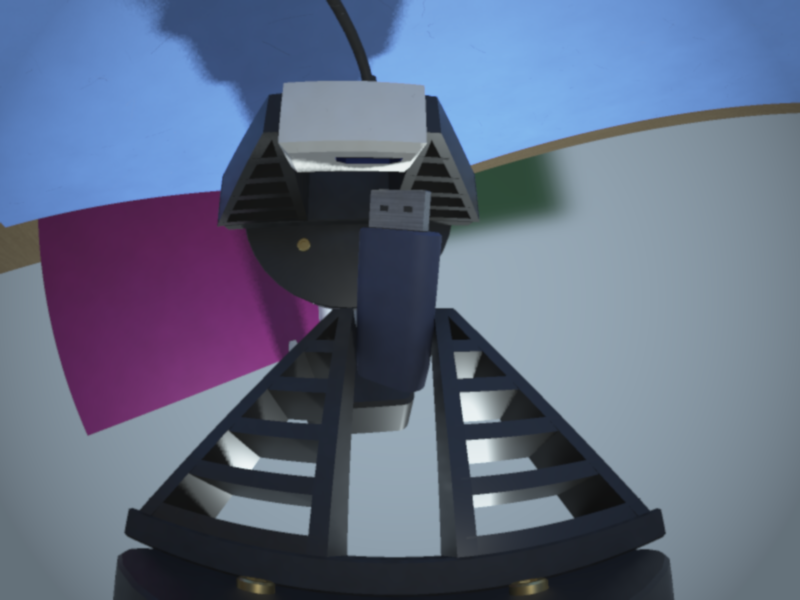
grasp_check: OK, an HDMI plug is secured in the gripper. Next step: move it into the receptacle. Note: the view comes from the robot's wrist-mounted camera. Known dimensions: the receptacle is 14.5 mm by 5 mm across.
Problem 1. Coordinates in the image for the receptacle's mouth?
[368, 160]
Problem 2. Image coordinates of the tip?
[402, 190]
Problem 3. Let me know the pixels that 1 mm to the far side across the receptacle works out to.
1.3
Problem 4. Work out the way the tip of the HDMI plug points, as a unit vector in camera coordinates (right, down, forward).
[0.06, -0.97, -0.24]
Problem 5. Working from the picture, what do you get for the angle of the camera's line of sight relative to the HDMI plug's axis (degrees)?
85 deg
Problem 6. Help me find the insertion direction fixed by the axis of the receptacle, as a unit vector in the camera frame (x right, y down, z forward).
[-0.01, -0.99, -0.12]
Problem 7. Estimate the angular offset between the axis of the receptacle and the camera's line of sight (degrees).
72 deg
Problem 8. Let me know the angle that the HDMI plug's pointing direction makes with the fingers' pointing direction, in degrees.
58 deg
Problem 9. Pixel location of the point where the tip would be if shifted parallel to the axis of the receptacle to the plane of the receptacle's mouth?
[401, 163]
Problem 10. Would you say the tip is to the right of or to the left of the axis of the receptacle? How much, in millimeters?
right, 7.4 mm
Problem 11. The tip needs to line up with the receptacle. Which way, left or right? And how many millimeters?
left, 7.4 mm
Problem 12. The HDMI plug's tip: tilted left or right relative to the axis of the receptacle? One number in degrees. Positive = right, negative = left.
4
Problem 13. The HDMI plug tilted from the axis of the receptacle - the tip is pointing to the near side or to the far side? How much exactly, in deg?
near side, 8 deg
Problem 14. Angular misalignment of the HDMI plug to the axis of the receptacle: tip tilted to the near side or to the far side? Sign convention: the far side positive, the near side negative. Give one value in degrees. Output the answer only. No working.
-8
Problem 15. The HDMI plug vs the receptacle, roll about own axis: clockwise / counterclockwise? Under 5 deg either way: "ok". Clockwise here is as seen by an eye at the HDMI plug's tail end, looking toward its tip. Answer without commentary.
counterclockwise
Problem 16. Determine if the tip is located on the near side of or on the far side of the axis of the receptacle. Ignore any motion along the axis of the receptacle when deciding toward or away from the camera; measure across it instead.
far side
